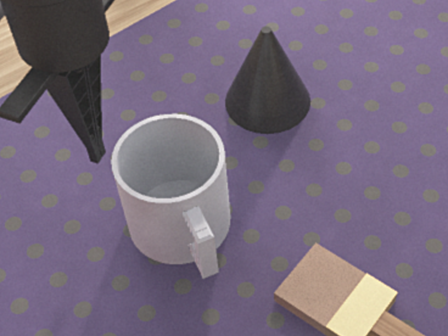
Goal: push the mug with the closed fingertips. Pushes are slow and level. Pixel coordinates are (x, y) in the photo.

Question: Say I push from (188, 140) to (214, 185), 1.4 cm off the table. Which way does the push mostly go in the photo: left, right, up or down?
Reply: down

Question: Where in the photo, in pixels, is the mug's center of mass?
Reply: (178, 201)

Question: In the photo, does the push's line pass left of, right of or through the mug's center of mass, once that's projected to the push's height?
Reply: Right of it

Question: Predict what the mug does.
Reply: It slides, and turns clockwise by about 25° (seen from above).
